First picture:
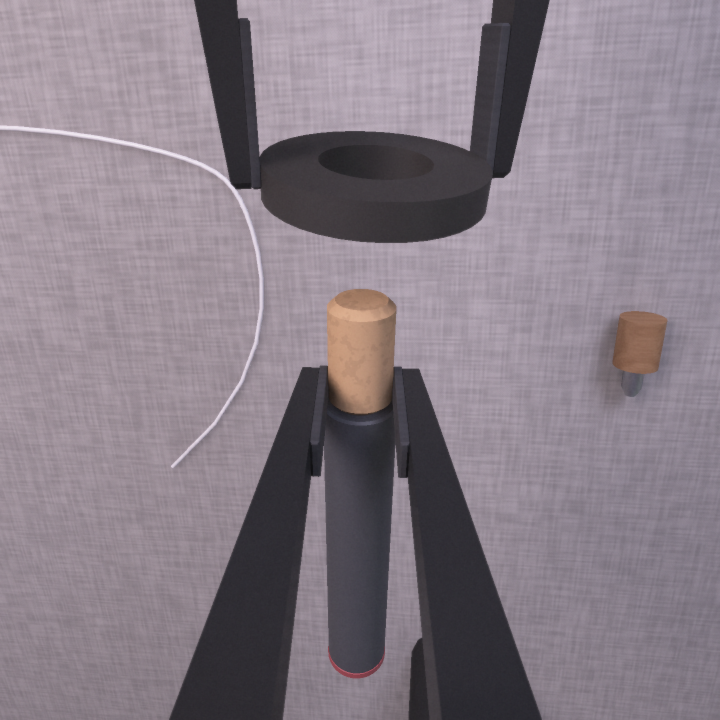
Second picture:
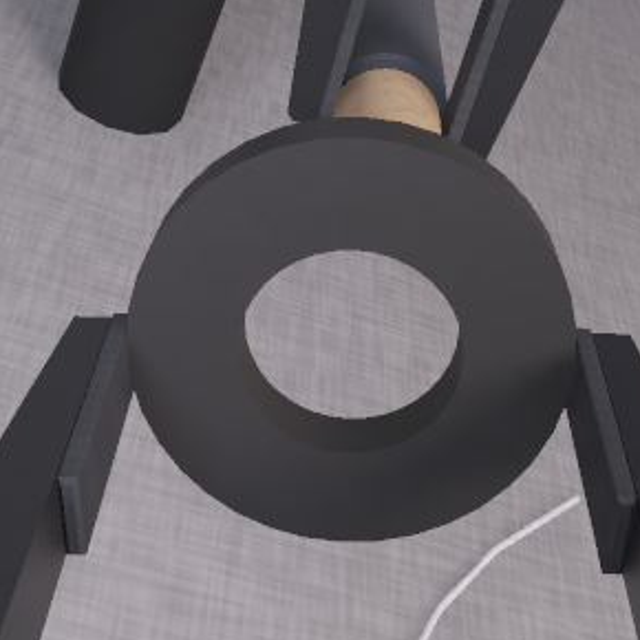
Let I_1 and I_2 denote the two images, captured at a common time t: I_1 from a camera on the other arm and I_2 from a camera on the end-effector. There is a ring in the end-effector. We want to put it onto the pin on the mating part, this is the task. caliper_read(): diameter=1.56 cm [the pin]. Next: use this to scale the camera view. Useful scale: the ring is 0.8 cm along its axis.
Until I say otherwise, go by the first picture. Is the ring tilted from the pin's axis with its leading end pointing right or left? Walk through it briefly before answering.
Leading end at (373, 197)
10 mm back along its center line: (376, 149)
If it were straight, that would be at (374, 148)
The difference has a component of 1.9 px right
At about 4.9 px/mm, that's 1.9 / 4.9 = 0.4 mm
Its tail end leans asin(0.4 / 10) = 2° that way, so its leading end points left
Answer: Left
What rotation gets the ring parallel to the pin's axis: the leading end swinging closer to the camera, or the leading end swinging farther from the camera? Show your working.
If it were straight, the ring would be seen about 76° from end-on
It's seen about 70° from end-on
Its tail end leans 76 - 70 = 6° closer to the camera, so its leading end points farther from the camera
Answer: Closer
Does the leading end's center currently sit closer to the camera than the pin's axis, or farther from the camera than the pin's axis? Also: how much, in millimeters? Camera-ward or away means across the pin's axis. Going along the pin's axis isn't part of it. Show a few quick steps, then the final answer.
The first picture: leading end at (373, 197), pin at (361, 299)
The second picture: leading end at (351, 324), pin at (384, 201)
Let g be the gap along the axis, d the offset away from the first picture's camera, and s the offset to the right in the first picture
s ≈ 2.2 mm
In the first picture it looks 21.7 mm out along the axis: 0.92 g + 0.4 d = 21.7
In the second picture it looks 13.5 mm out along the axis: 0.44 g + 0.86 d - 0.28 s = 13.5
Solving: g = 21.2 mm, d = 5.6 mm
Answer: Farther, 5.6 mm
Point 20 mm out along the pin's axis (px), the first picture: (363, 209)
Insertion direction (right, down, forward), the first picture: [-0.01, 0.87, 0.49]
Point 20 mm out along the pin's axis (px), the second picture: (385, 281)
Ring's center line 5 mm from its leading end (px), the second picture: (350, 344)
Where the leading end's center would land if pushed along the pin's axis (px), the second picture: (354, 236)
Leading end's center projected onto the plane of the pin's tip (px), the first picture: (371, 289)
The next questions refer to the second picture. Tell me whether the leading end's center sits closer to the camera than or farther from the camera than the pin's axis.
Farther
